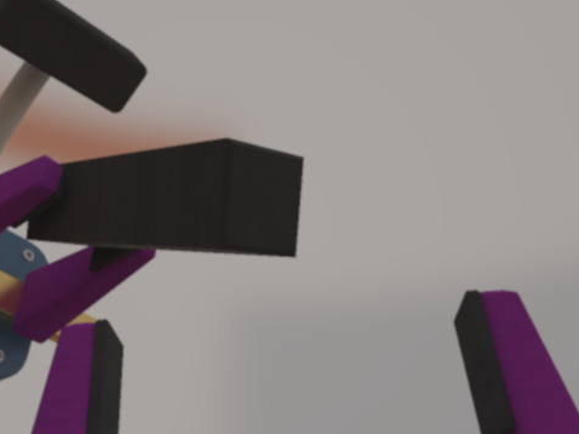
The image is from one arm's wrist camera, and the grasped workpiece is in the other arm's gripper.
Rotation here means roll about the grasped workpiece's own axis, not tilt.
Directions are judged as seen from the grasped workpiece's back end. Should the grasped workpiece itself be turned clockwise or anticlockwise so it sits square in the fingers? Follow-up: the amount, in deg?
Anticlockwise, 22°
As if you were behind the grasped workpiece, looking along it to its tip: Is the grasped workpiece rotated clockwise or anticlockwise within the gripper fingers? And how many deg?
Clockwise, 22°
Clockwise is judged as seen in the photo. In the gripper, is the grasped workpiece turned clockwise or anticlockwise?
Anticlockwise
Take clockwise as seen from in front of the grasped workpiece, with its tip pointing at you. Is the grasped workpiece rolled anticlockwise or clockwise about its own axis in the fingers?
Anticlockwise
